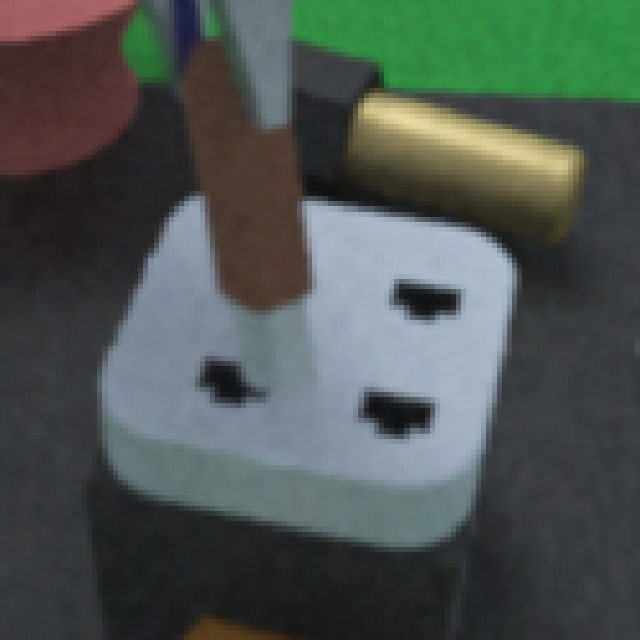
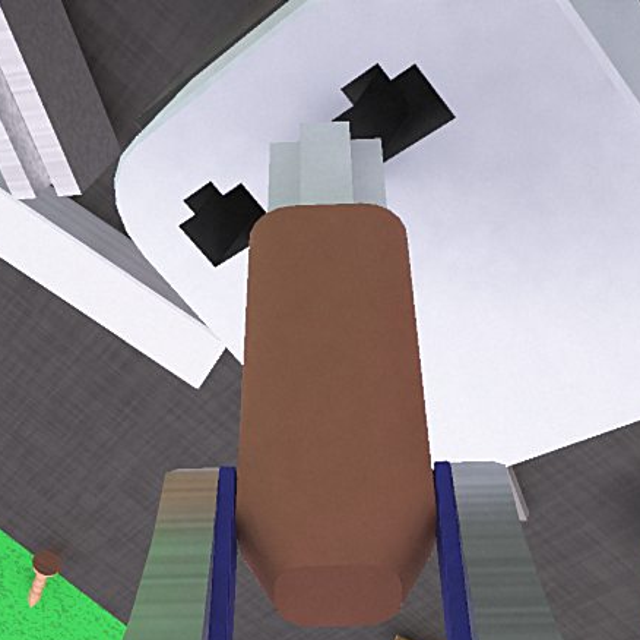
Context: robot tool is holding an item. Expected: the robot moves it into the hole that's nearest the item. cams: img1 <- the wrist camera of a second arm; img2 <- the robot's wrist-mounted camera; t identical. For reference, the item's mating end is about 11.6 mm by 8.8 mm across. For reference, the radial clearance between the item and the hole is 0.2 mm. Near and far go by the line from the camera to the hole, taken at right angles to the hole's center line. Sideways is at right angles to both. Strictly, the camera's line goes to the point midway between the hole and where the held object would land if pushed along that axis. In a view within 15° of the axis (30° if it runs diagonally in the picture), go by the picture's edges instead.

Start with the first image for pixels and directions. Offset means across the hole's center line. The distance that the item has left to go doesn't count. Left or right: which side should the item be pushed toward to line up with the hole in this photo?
left
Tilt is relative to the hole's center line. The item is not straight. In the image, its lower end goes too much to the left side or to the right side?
right
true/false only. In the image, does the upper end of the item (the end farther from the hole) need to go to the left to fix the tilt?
false
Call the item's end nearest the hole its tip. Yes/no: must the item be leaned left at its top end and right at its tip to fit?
no
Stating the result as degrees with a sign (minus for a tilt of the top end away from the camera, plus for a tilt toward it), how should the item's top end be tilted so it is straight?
+20°
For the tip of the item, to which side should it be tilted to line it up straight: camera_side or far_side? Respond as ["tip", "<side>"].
["tip", "far_side"]
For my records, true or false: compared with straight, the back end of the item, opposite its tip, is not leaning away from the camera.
False
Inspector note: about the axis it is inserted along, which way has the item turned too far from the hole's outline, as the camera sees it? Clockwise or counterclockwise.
clockwise
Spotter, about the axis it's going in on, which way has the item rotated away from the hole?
Clockwise
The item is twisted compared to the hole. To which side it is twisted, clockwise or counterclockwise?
Clockwise
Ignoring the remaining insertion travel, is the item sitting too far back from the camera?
No.
